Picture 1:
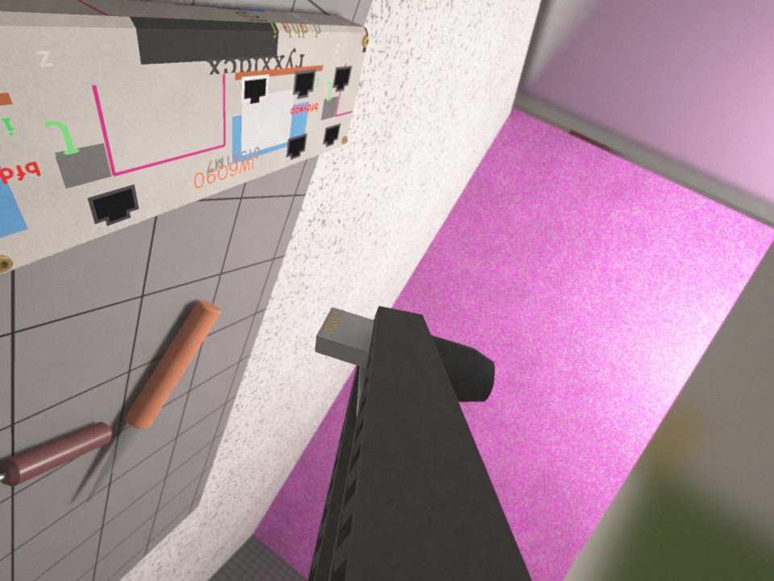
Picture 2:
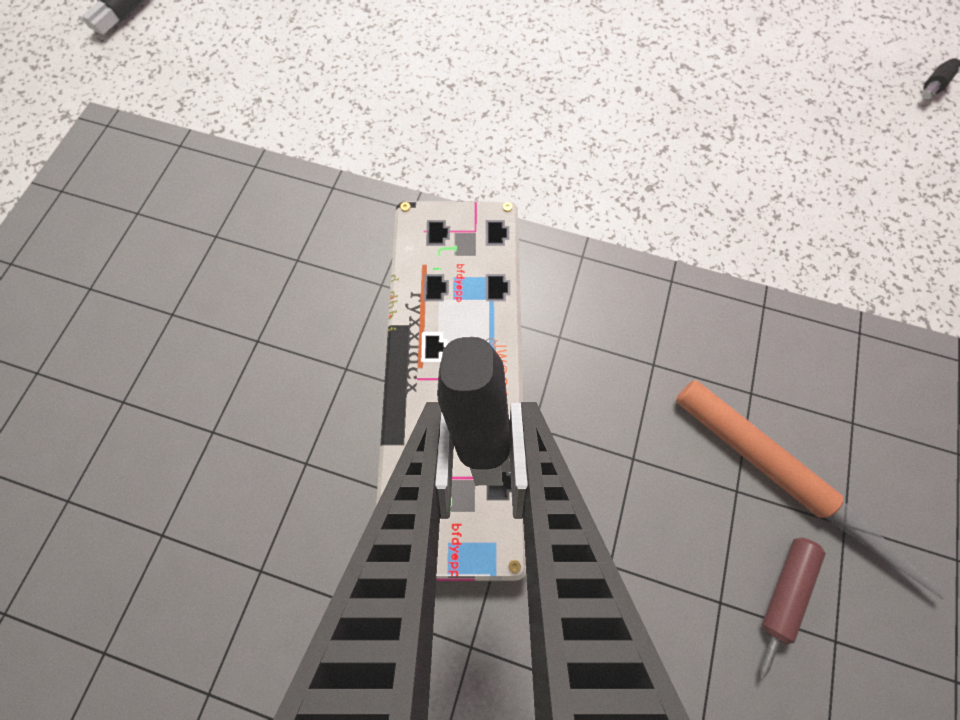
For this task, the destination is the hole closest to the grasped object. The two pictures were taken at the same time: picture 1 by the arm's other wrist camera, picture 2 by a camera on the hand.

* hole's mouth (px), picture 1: [115, 203]
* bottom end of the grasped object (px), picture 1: [323, 328]
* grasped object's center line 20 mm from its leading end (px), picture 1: [392, 350]
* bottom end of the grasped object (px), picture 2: [488, 463]
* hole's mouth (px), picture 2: [497, 482]
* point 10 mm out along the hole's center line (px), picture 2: [498, 480]
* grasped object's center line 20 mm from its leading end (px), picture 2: [481, 429]
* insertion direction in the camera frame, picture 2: [0.00, 0.30, 0.95]
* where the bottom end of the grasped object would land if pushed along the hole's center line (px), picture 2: [485, 481]
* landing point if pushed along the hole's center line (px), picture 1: [113, 189]
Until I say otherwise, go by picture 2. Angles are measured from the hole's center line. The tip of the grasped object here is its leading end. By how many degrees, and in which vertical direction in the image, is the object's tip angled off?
15° down
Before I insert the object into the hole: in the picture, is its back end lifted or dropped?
Lifted
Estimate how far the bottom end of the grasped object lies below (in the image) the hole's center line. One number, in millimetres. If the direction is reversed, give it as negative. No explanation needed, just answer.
-0.5
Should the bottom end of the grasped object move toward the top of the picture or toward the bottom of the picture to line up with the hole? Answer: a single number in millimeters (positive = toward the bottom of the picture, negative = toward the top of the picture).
0.5
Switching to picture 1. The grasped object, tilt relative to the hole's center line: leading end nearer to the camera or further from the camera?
nearer
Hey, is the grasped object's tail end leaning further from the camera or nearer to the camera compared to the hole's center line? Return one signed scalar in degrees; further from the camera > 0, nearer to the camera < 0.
5
